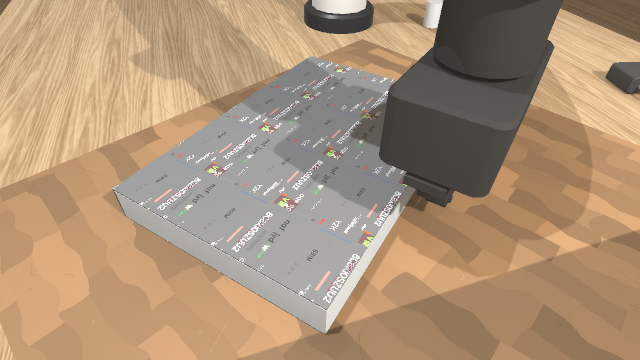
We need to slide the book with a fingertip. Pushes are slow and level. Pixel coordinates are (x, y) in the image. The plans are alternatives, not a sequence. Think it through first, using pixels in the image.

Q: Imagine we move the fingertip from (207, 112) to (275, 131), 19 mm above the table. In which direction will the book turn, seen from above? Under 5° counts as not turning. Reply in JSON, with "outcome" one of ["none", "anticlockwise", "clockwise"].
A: Center of mass: (315, 150)
The line of the push goes through the center of mass.
That leaves almost no lever to turn it.
Answer: {"outcome": "none"}

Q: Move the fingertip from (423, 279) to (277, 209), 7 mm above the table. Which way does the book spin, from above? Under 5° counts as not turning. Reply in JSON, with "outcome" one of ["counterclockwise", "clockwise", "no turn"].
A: Center of mass: (315, 150)
Looking along the push, its line passes 59 mm left of the center of mass.
Pushing on the left turns it clockwise.
Answer: {"outcome": "clockwise"}

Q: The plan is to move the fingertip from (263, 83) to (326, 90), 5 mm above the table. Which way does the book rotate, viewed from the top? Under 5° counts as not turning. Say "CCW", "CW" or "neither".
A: Center of mass: (315, 150)
Looking along the push, its line passes 101 mm left of the center of mass.
Pushing on the left turns it clockwise.
Answer: CW

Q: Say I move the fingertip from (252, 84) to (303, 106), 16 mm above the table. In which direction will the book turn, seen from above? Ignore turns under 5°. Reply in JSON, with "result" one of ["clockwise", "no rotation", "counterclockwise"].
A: Center of mass: (315, 150)
Looking along the push, its line passes 37 mm left of the center of mass.
Pushing on the left turns it clockwise.
Answer: {"result": "clockwise"}

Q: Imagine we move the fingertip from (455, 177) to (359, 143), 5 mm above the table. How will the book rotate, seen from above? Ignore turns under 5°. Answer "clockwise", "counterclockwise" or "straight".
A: Center of mass: (315, 150)
Looking along the push, its line passes 34 mm right of the center of mass.
Pushing on the right turns it counterclockwise.
Answer: counterclockwise

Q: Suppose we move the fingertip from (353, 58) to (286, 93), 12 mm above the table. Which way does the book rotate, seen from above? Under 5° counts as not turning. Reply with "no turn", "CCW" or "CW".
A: Center of mass: (315, 150)
Looking along the push, its line passes 74 mm right of the center of mass.
Pushing on the right turns it counterclockwise.
Answer: CCW

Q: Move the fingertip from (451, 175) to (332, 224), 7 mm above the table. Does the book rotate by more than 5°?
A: Center of mass: (315, 150)
Looking along the push, its line passes 63 mm left of the center of mass.
Pushing on the left turns it clockwise.
Answer: Yes

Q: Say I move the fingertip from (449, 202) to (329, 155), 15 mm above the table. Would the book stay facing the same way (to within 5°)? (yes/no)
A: Center of mass: (315, 150)
Looking along the push, its line passes 3 mm left of the center of mass.
That leaves almost no lever to turn it.
Answer: yes
